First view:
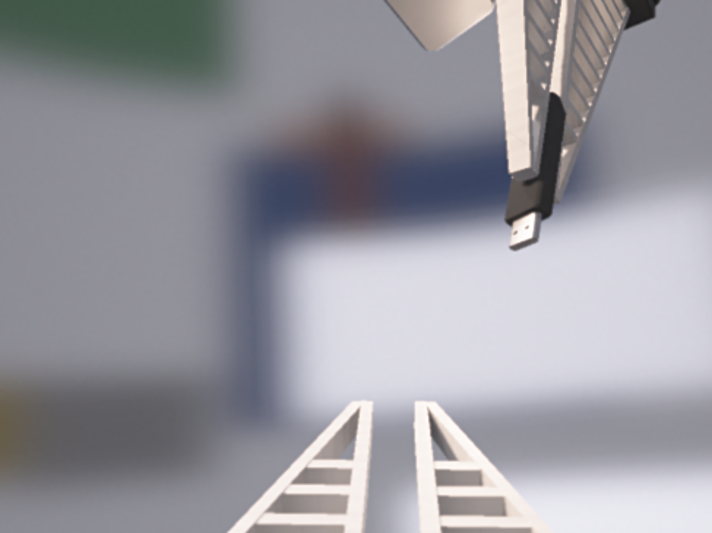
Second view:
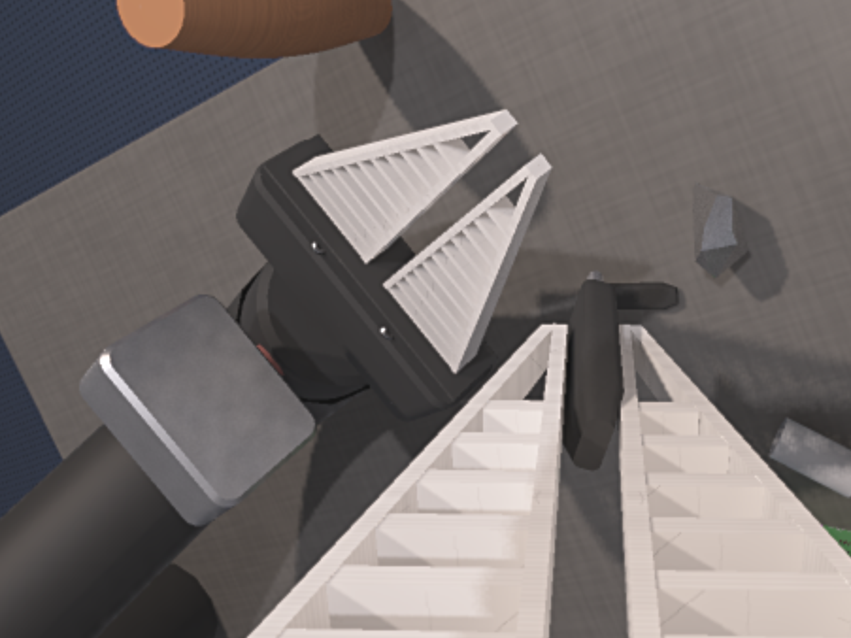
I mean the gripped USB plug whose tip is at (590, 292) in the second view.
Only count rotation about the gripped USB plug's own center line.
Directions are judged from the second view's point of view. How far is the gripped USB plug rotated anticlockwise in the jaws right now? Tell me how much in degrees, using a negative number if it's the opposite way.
-17
